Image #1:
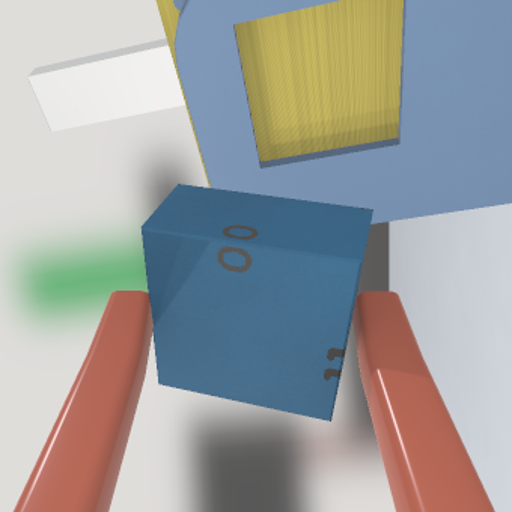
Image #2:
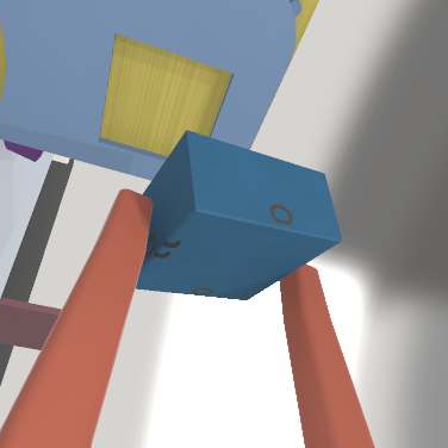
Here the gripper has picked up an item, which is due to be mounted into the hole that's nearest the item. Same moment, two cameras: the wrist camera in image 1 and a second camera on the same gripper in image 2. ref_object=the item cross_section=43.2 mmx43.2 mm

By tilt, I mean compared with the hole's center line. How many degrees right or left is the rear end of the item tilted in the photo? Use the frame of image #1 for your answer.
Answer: 13° left.
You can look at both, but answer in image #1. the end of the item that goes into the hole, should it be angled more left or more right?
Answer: left
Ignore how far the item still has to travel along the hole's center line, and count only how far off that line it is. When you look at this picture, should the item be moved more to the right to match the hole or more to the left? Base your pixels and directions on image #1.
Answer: right
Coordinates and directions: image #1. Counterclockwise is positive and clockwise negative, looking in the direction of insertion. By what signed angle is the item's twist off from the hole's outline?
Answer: -11°
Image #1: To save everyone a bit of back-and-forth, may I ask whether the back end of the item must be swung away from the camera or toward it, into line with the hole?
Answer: Away
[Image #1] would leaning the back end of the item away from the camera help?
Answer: yes
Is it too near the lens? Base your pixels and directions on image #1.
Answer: No
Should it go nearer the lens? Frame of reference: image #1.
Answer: Yes
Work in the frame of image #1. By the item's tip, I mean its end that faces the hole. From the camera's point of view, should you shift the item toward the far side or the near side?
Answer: The near side
